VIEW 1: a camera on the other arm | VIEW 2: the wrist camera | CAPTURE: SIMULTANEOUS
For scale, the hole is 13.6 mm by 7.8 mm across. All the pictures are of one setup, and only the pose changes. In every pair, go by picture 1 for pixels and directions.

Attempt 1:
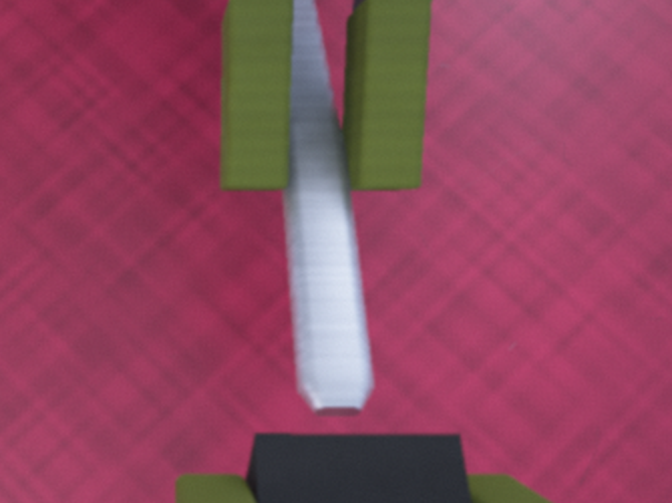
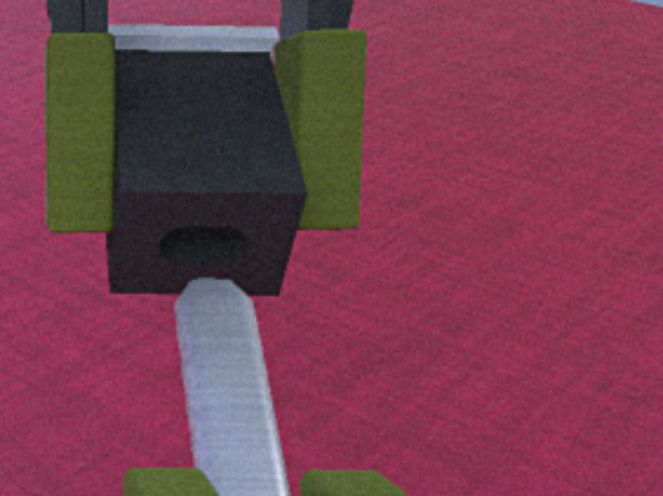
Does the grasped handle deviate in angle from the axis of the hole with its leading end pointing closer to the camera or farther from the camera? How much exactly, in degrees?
0°
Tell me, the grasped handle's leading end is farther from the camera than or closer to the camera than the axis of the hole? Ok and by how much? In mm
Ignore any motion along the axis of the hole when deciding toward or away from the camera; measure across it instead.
0 mm
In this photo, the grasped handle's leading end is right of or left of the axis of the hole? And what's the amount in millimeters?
0 mm
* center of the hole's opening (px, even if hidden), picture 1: [343, 466]

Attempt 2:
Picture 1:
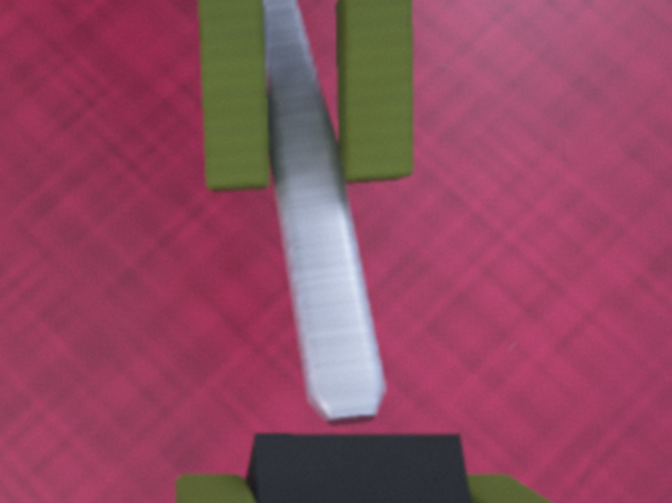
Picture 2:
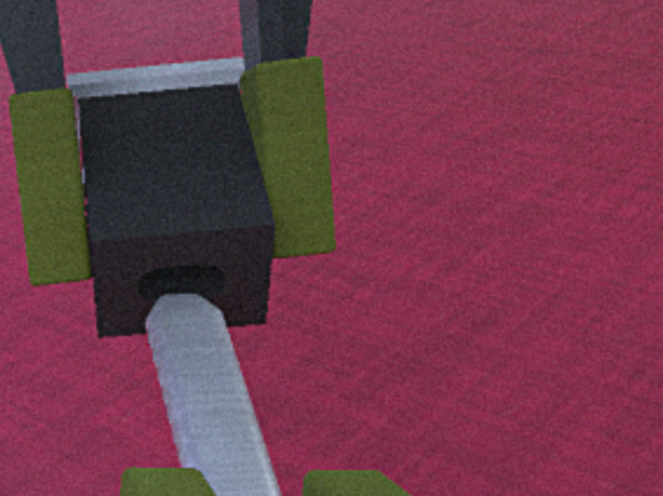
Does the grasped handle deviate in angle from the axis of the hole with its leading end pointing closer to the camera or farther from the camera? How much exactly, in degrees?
4° farther
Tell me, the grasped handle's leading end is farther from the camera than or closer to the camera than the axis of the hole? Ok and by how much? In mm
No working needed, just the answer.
2 mm closer
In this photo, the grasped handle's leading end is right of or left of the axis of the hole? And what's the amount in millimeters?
2 mm right
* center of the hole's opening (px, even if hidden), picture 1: [343, 466]

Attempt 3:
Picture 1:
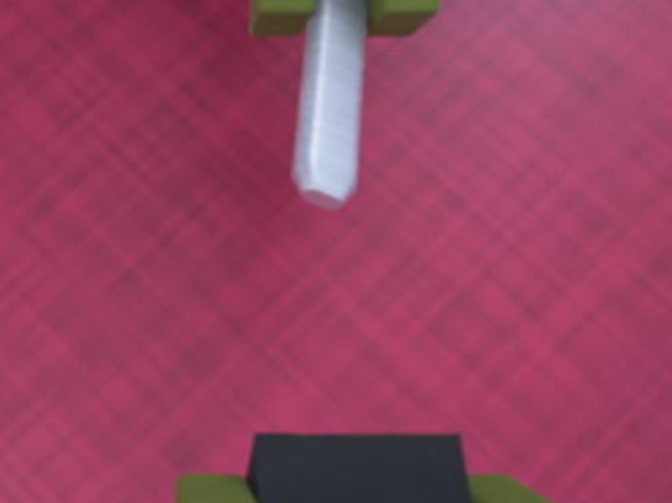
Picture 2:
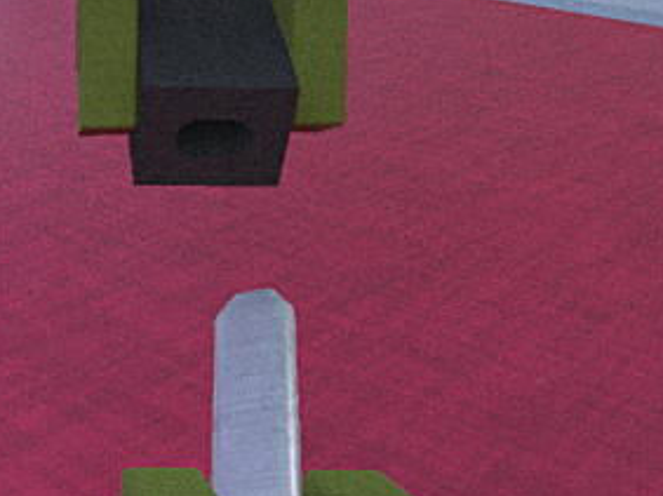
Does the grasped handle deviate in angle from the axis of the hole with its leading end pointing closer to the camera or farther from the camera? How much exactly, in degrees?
2° closer
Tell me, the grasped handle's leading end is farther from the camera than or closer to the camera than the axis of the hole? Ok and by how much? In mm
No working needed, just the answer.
3 mm closer
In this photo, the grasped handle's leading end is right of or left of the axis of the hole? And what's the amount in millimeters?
1 mm right
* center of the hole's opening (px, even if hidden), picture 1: [343, 466]
